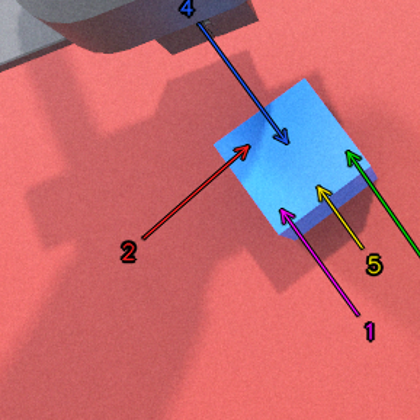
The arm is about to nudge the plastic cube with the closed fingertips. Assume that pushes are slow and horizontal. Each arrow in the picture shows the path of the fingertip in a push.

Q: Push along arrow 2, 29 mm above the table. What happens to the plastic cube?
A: It slides, and turns clockwise by about 30° (seen from above).
